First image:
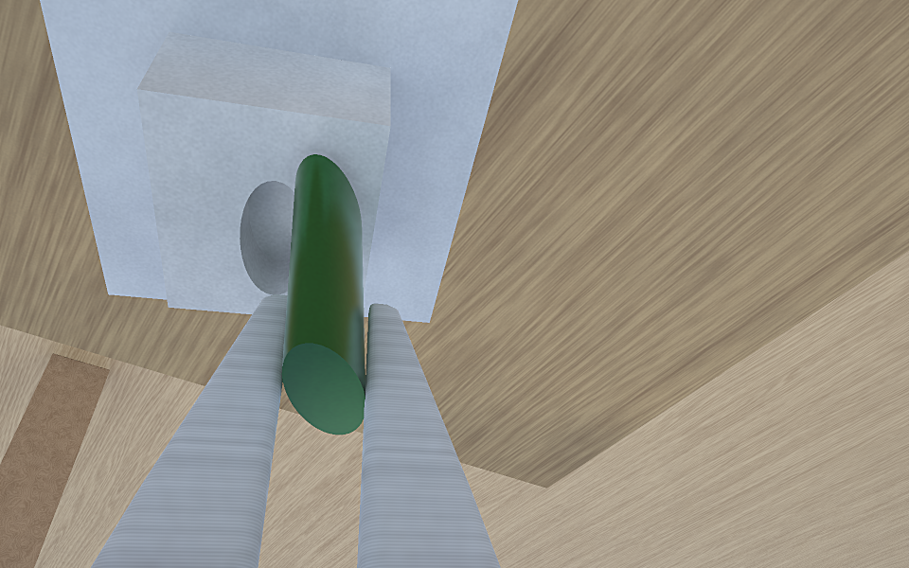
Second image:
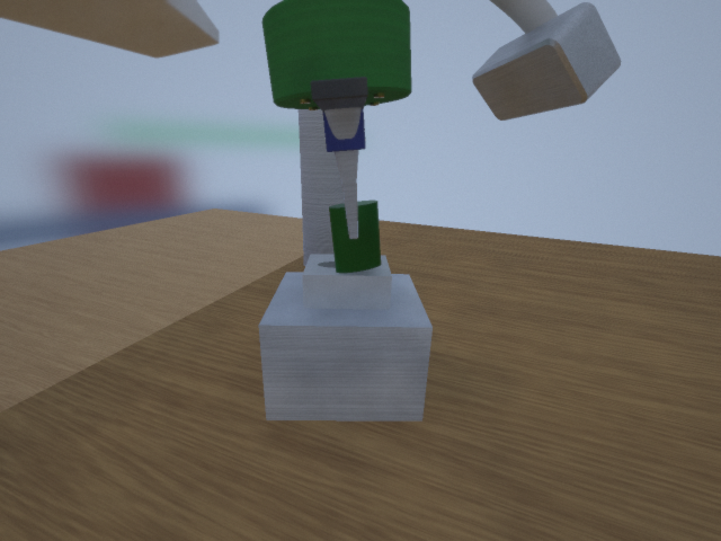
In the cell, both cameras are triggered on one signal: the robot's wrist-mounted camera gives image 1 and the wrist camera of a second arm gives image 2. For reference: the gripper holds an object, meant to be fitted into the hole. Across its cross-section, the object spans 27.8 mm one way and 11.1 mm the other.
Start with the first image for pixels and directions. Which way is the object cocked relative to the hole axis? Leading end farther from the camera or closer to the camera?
closer

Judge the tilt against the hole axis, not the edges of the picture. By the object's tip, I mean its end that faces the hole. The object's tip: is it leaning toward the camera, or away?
toward
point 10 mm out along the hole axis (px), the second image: [341, 249]

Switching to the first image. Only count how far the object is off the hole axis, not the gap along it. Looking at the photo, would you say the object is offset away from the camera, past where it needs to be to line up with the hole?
No

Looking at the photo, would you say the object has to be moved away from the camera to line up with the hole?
Yes

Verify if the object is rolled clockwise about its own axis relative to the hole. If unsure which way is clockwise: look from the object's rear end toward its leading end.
no

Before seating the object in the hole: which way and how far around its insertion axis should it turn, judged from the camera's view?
clockwise 15°
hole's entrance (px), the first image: [274, 242]
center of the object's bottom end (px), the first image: [329, 212]
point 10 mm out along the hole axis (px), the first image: [267, 278]
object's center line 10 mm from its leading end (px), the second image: [357, 251]
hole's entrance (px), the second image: [341, 264]

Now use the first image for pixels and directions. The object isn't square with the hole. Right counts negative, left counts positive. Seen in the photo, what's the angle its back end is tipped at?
-4°
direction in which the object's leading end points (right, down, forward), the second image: [0.07, 0.92, 0.39]
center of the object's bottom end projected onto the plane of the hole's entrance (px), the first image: [330, 206]
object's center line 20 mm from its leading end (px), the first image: [328, 298]
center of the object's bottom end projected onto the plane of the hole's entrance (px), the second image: [358, 270]

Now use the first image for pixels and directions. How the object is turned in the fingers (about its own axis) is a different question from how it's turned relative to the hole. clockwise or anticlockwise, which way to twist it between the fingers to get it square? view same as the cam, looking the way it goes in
clockwise

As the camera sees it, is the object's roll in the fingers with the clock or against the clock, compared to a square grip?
against the clock
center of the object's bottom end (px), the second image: [358, 267]

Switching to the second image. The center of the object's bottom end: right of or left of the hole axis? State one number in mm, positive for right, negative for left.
10.5

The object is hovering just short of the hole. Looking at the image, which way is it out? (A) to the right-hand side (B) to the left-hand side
A

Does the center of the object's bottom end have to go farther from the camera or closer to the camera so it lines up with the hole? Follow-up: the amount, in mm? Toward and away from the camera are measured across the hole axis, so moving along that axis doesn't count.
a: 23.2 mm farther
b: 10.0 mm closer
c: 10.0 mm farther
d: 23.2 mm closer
c
